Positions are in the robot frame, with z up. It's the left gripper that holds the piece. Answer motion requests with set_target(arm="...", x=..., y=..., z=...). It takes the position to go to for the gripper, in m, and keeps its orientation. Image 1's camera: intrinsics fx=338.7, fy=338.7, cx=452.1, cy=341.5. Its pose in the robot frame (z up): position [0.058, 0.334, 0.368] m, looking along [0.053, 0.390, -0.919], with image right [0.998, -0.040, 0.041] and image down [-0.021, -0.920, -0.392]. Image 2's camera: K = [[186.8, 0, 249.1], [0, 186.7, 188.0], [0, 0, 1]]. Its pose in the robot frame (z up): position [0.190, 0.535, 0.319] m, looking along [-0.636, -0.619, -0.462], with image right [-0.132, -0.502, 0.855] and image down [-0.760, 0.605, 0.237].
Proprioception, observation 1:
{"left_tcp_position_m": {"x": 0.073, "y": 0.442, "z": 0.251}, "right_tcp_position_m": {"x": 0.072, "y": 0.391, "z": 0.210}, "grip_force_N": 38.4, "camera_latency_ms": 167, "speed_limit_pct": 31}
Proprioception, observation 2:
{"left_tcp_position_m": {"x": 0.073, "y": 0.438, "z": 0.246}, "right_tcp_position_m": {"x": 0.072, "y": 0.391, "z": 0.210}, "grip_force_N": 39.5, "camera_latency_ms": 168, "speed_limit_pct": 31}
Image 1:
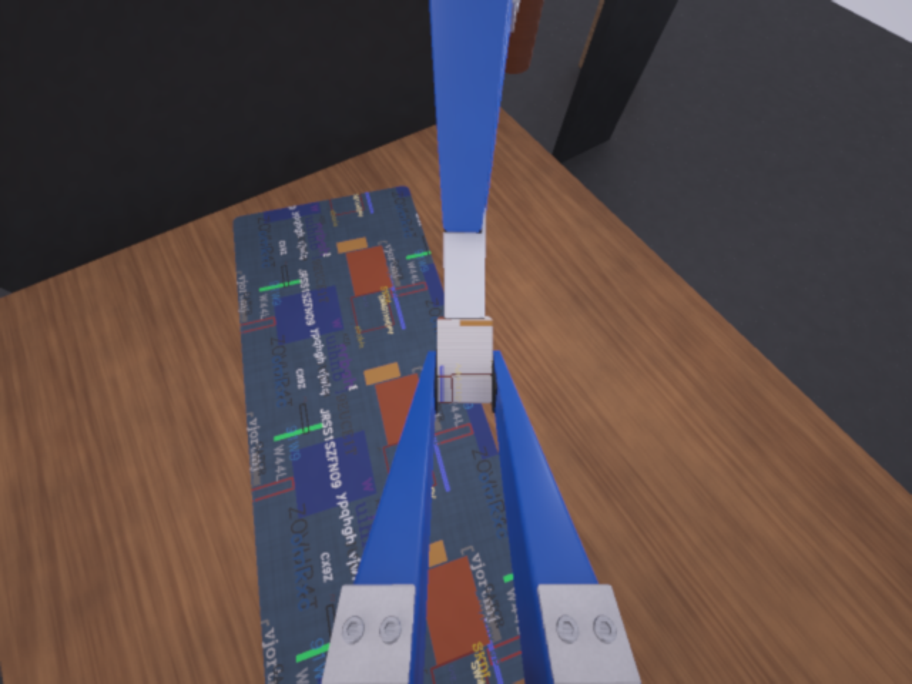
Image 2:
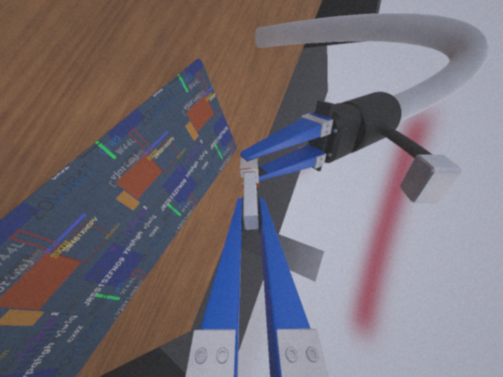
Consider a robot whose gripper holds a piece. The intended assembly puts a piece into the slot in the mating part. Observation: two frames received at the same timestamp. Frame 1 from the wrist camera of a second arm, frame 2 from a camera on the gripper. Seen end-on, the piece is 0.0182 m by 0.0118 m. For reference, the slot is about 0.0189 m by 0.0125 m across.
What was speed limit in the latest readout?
31%
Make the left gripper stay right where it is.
set_target(arm="left", x=0.073, y=0.438, z=0.246)
